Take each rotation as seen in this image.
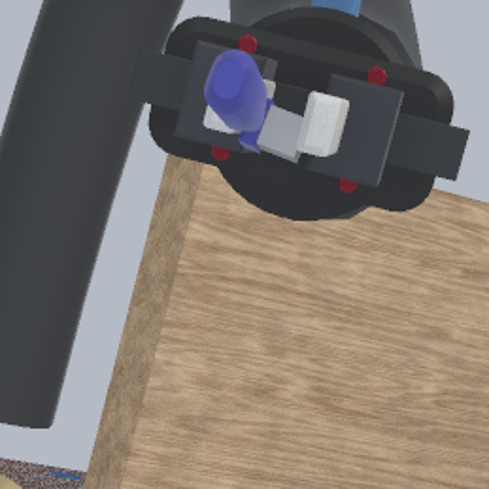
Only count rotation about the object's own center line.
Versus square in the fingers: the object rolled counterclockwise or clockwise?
clockwise
